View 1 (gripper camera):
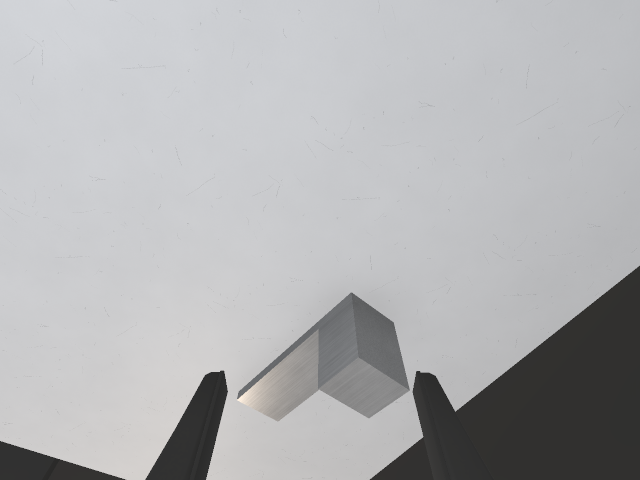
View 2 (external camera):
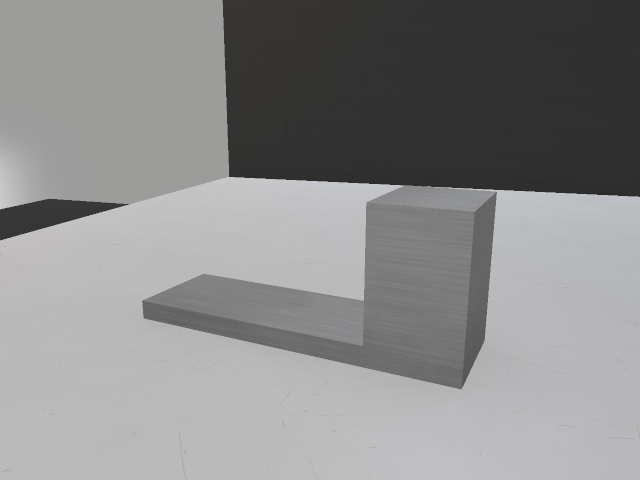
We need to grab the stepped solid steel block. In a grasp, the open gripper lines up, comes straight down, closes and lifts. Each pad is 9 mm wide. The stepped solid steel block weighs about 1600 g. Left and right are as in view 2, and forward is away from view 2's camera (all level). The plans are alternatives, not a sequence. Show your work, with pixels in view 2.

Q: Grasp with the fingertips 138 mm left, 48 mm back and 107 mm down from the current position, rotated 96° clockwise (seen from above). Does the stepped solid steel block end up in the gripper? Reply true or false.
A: Open fingertips: (318, 204) and (444, 201)
Their height above the table: 64 mm
Way in: a finger hits the stepped solid steel block at (441, 188).
Answer: false

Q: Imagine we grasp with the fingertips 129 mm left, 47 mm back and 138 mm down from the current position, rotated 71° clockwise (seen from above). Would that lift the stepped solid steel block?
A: Open fingertips: (350, 280) and (445, 259)
Their height above the table: 33 mm
Way in: clear.
The fingers overlap it by 36 mm from their tips.
They meet a corner or a slope.
That's too steep for friction to hold.
Answer: No.
